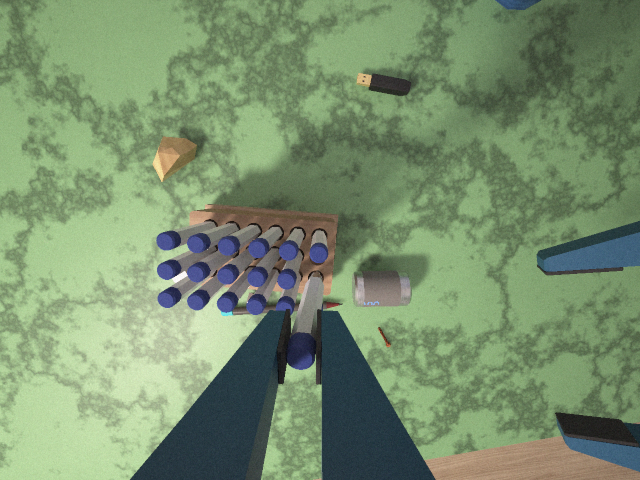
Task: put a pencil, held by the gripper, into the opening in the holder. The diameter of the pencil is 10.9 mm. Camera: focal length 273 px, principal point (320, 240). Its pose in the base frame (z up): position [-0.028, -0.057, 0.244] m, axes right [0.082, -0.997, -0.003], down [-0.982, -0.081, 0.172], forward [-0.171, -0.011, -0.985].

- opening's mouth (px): (317, 257)
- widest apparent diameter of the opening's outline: 16 px
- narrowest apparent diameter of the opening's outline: 16 px

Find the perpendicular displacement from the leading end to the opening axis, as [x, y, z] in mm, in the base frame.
[-1.6, 0.5, 0.0]

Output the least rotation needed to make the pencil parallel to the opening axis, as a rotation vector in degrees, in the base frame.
[3, 5, 0]

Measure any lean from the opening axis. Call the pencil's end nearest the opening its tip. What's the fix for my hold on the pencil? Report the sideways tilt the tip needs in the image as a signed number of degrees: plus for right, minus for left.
-4°

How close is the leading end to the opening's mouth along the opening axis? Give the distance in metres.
Can't tell exactly when looking along the axis: roughly 0.0290 to 0.0520 m. A side view would help.

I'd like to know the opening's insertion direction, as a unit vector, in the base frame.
[0.00, 0.00, -1.00]
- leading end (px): (317, 270)
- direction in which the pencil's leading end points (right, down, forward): [0.07, -0.24, 0.97]
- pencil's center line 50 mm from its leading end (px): (310, 307)

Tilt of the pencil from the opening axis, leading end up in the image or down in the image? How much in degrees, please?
up, 4 degrees

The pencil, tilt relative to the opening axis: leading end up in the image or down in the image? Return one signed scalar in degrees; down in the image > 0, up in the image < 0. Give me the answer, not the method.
-4

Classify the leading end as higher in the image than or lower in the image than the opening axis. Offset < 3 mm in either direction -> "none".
none

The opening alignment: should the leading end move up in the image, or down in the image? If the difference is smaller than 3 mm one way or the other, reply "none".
none
